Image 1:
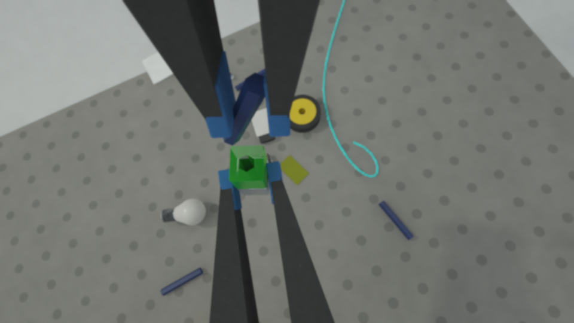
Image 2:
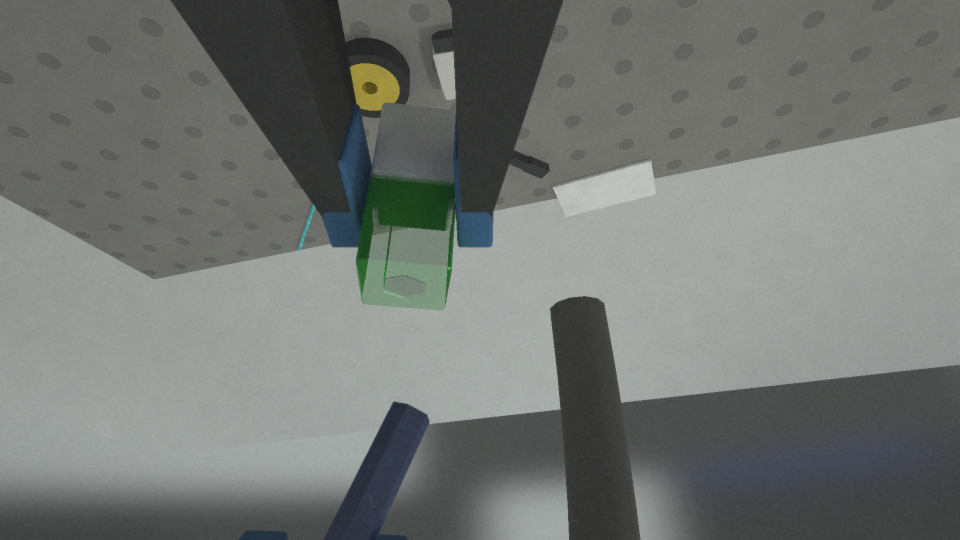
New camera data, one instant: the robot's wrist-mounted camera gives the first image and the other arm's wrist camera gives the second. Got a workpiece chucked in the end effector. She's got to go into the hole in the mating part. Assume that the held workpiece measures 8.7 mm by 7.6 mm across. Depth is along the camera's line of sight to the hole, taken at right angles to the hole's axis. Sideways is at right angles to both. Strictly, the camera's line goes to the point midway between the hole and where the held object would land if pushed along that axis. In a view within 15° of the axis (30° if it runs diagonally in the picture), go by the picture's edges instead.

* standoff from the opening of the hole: 25.0 mm
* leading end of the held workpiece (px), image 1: (230, 137)
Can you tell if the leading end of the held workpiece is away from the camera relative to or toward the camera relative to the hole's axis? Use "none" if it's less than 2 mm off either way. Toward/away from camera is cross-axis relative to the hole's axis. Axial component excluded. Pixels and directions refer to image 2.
away
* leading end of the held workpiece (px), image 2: (411, 411)
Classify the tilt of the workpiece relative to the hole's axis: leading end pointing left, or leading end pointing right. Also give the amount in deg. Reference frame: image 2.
right, 21°
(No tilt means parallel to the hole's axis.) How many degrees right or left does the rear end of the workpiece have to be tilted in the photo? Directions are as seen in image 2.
21° right.
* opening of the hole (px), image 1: (246, 163)
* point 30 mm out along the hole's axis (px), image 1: (237, 145)
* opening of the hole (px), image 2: (403, 287)
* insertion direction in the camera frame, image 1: [0.02, 0.28, 0.96]
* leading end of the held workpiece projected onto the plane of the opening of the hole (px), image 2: (421, 301)
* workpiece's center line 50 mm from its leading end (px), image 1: (255, 88)
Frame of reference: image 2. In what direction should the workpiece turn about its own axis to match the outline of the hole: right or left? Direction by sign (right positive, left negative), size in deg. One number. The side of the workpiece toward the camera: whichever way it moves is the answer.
12
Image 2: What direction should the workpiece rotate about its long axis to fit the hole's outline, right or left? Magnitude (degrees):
right, 12°
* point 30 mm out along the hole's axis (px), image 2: (387, 428)
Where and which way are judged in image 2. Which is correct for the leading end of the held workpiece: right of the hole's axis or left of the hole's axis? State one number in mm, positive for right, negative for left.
4.3
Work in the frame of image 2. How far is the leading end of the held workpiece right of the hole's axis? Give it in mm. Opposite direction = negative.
4.3
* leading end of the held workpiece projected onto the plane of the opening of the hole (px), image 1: (239, 153)
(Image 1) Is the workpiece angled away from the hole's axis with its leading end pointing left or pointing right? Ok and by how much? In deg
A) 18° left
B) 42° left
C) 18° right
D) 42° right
A
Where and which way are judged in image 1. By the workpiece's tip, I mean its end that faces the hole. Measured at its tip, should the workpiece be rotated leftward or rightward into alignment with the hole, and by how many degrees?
Rightward, 18°
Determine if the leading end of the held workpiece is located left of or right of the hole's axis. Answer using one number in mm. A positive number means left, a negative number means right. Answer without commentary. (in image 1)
0.7
